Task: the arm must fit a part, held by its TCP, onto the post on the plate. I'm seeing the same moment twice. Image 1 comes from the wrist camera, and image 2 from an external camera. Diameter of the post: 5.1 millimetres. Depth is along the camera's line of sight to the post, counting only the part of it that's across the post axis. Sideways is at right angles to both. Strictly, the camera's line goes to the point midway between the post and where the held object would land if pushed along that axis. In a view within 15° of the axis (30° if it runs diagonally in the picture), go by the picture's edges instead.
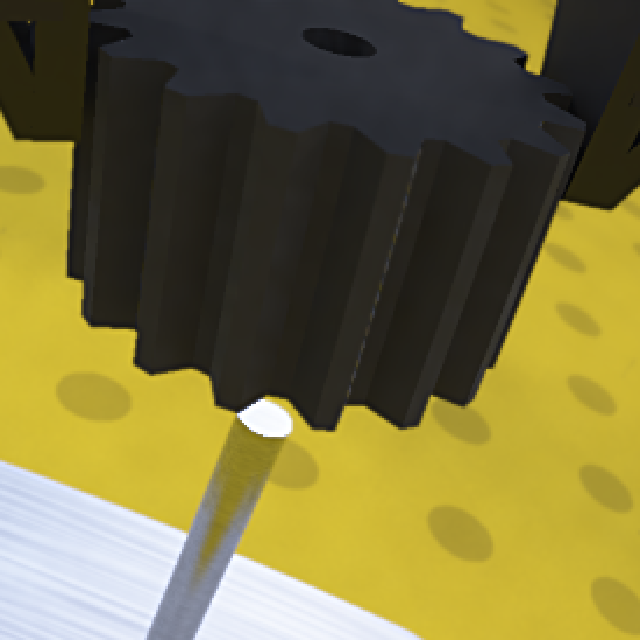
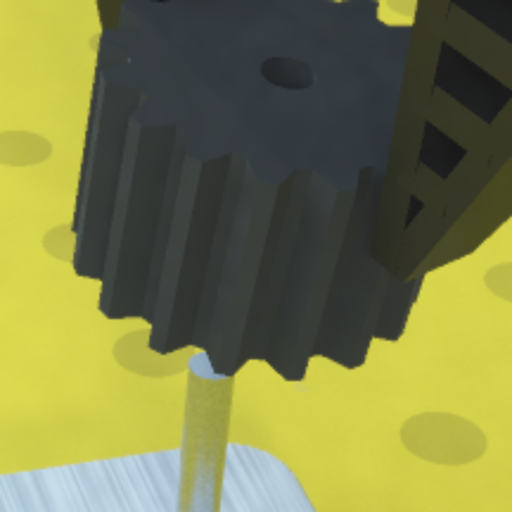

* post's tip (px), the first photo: (264, 418)
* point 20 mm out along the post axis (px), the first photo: (340, 236)
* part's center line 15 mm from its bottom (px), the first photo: (321, 127)
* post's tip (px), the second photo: (212, 365)
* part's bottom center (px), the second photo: (244, 261)
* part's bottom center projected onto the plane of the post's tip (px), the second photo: (231, 377)
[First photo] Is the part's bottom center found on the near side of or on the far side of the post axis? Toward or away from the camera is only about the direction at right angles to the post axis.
near side
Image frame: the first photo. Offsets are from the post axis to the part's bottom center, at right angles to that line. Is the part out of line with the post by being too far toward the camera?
Yes
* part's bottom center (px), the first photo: (286, 288)
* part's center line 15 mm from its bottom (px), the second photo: (273, 137)
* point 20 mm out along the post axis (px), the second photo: (228, 200)
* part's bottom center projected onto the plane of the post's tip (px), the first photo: (236, 415)
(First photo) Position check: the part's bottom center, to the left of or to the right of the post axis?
left
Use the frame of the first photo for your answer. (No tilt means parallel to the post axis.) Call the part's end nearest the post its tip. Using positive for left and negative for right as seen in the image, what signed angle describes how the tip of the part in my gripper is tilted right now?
-6.9°
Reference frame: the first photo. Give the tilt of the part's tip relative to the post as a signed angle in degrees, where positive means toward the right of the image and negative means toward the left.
+6.9°
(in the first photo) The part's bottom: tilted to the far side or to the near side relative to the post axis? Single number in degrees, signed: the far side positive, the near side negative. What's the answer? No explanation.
3.2
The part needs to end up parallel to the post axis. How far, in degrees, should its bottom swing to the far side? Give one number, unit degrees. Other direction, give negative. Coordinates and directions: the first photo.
-3.2
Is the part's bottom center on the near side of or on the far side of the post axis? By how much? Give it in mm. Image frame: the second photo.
1.8 mm to the near side
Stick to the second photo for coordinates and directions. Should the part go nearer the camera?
No
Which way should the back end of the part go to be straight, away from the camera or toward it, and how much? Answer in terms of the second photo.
Away from the camera, 5.2 degrees.
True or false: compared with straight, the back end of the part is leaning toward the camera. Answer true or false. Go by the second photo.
true
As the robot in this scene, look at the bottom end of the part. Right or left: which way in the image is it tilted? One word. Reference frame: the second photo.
left
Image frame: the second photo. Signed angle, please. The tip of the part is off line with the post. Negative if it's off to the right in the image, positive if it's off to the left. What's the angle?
5.5°
